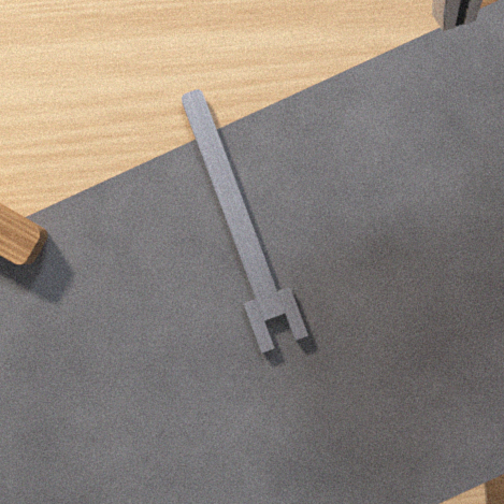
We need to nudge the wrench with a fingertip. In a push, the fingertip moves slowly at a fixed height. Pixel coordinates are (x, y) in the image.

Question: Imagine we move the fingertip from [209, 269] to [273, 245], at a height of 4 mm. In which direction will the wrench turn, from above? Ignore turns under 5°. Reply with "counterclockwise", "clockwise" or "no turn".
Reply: counterclockwise
